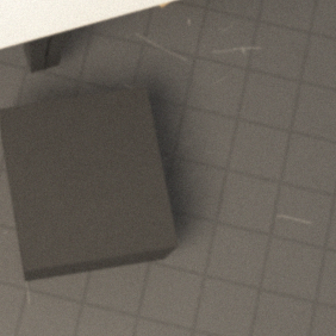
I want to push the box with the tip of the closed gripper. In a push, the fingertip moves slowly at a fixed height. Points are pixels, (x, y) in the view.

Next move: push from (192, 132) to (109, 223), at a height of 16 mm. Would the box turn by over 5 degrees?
Yes.
